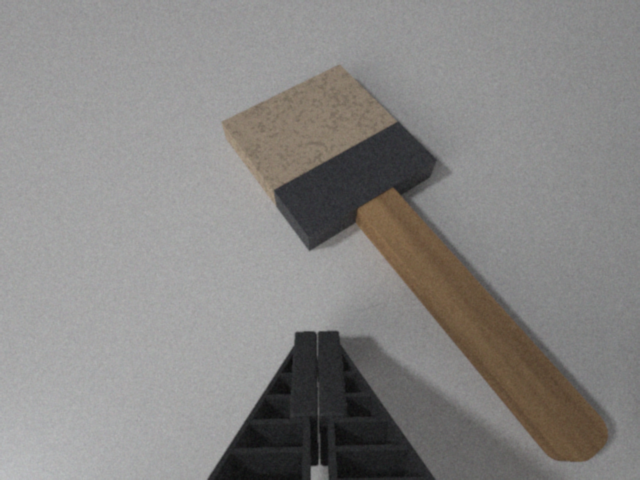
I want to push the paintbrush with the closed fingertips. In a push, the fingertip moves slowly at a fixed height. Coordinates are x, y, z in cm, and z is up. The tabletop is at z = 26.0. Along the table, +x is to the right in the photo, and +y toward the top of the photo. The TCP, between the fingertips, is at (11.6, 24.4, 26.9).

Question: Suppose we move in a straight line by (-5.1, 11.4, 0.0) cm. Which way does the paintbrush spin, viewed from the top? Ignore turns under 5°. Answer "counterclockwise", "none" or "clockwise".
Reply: none
